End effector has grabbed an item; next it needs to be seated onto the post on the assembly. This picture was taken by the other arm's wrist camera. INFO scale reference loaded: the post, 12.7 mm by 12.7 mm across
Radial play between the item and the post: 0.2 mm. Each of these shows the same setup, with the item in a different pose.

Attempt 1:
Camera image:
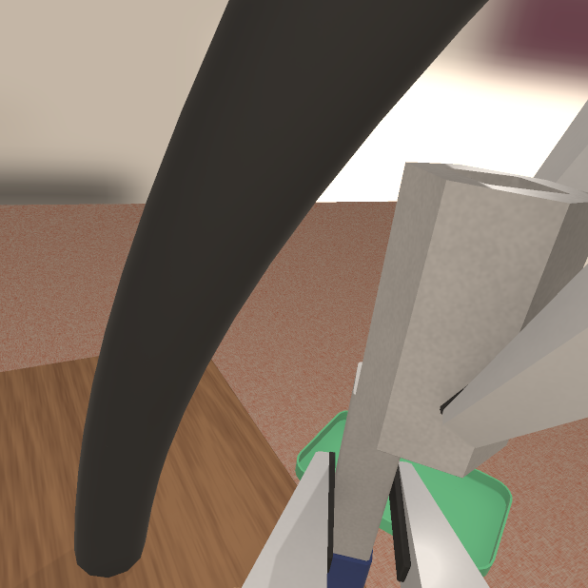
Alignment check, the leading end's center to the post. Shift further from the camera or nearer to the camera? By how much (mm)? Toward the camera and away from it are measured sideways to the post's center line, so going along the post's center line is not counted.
further, 9.6 mm
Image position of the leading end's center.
(427, 422)
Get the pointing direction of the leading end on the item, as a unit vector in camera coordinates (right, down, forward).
[-0.14, 0.87, 0.47]
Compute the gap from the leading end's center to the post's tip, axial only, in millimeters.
0.6 mm

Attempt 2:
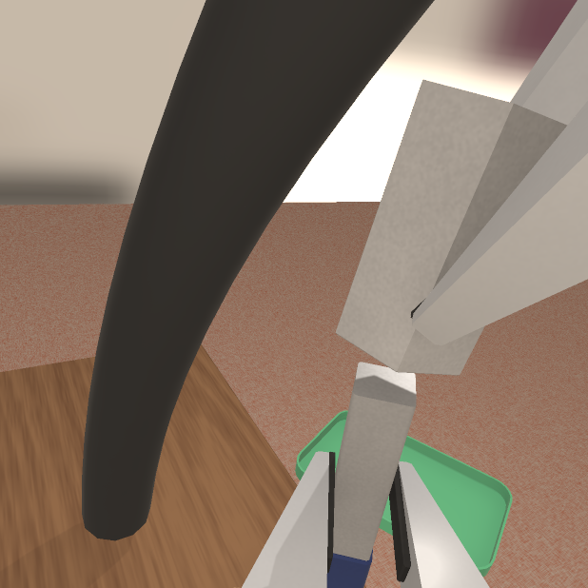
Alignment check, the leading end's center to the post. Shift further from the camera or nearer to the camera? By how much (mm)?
nearer, 2.0 mm
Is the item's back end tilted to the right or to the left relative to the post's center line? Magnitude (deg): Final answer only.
right, 8°
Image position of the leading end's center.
(397, 339)
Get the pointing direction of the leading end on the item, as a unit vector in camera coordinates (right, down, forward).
[-0.28, 0.85, 0.45]
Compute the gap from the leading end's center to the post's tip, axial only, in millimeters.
9.6 mm

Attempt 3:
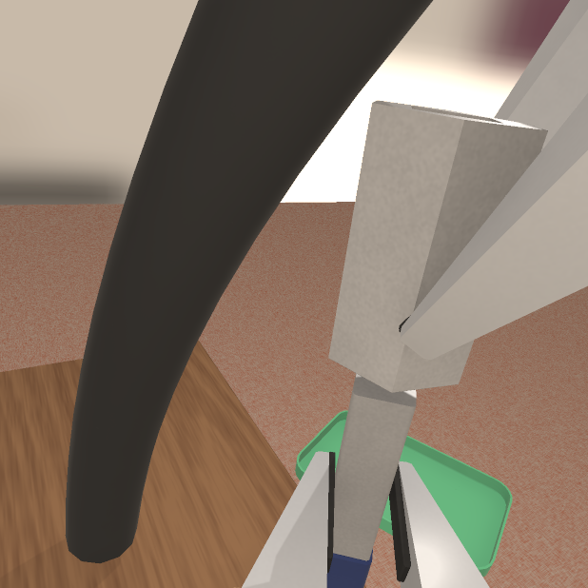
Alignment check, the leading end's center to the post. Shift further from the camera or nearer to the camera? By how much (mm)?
0.0 mm
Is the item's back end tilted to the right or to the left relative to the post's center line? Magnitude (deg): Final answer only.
0°
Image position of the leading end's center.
(393, 353)
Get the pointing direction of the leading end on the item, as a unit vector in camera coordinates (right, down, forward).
[-0.13, 0.85, 0.50]
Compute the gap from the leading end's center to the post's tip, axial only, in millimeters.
7.4 mm

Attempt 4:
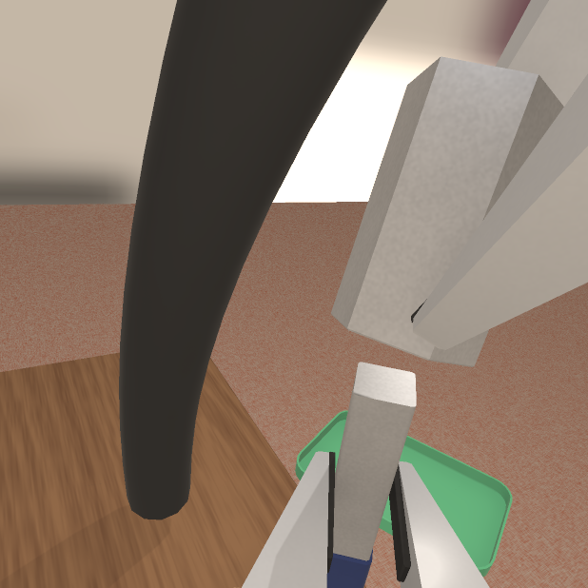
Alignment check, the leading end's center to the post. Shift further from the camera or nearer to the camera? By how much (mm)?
further, 4.2 mm
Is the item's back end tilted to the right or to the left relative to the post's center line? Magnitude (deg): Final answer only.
right, 6°
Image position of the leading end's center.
(398, 339)
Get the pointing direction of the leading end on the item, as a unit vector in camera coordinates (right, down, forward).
[-0.31, 0.93, 0.18]
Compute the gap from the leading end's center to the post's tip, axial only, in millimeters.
12.8 mm
